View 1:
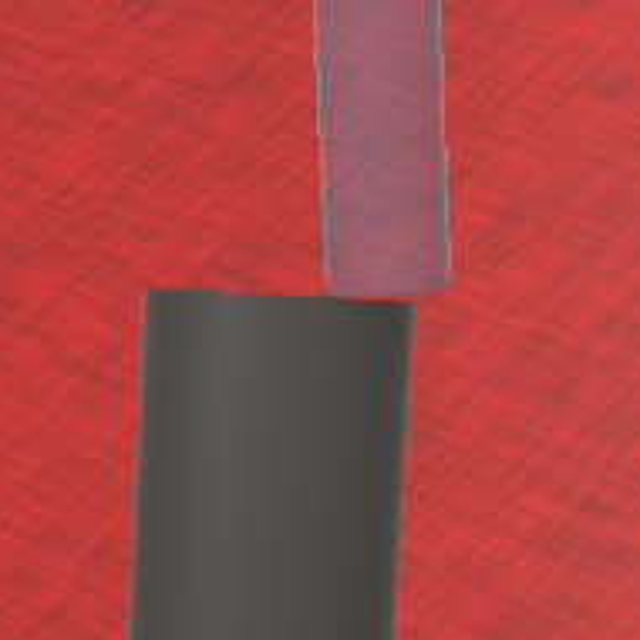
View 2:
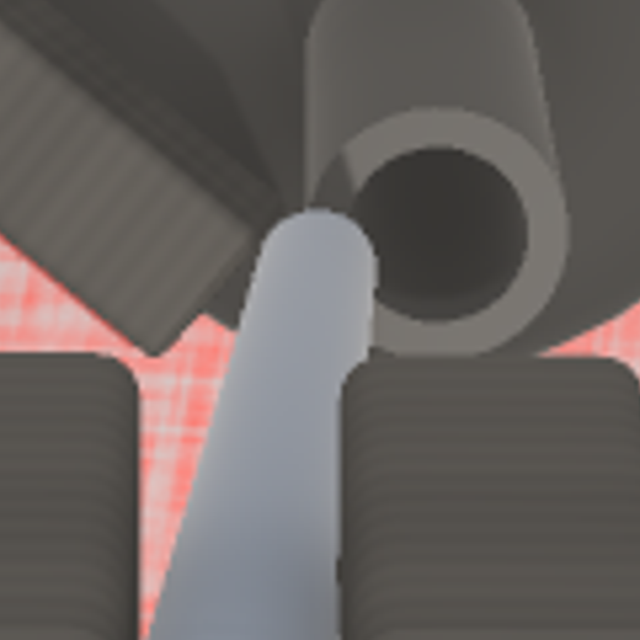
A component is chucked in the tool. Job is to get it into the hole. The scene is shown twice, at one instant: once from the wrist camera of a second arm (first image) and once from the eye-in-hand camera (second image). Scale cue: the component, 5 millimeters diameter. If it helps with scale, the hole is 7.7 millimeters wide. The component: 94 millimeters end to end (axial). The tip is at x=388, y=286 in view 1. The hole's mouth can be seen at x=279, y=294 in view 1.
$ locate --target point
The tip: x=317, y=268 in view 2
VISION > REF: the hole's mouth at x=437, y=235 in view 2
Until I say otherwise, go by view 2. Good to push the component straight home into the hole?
Not yet. Swing the component's rear end 9° further from the camera, pivoting on its tip. Shift the component 5 mm to the right and 1 mm nearer to the camera. Then push it straight in.
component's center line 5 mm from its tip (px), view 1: x=383, y=159
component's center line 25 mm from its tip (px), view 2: x=301, y=350
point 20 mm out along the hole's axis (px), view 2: x=451, y=378
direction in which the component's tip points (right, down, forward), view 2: [-0.01, -0.09, 1.00]
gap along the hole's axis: 1 mm
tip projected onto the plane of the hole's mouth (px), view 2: x=317, y=265
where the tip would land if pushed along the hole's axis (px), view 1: x=387, y=300

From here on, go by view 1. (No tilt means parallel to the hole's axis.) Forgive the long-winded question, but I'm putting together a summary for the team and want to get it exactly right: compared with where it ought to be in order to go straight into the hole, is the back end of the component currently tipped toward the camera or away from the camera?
Toward

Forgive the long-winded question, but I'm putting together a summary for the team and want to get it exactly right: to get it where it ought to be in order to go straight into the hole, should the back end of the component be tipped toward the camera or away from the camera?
Away

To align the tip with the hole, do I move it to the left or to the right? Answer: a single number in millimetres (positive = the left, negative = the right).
4

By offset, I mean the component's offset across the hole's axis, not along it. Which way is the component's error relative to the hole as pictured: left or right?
Right
